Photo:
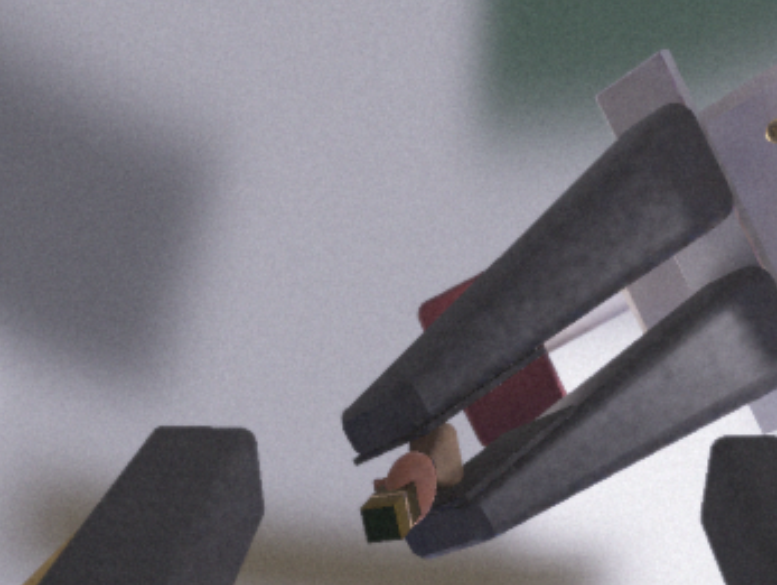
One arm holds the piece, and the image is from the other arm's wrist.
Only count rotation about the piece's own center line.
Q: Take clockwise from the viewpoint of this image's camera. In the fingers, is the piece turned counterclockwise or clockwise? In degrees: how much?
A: clockwise, 19°
